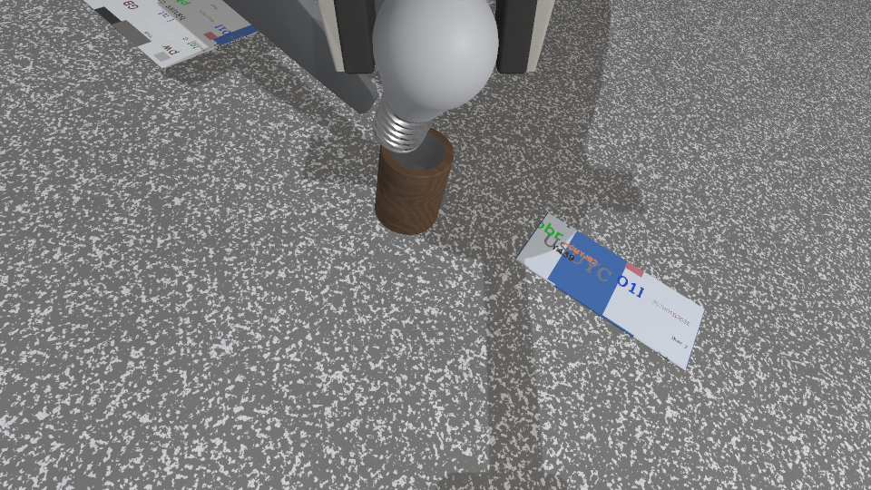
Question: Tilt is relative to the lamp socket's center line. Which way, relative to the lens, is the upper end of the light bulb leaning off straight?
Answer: Toward the lens
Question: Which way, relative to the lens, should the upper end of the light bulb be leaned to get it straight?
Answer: Away from the lens
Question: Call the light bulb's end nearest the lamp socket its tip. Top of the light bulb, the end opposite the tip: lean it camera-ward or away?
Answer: Away
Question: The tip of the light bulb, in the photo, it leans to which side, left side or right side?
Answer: left
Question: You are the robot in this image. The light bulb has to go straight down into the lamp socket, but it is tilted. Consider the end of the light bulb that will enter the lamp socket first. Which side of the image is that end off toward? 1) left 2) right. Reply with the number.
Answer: 1
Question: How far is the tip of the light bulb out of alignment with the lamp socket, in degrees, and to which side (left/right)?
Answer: 11 degrees, left
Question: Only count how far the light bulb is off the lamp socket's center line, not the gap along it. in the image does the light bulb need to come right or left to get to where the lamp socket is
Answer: right
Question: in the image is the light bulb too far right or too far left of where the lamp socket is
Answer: too far left
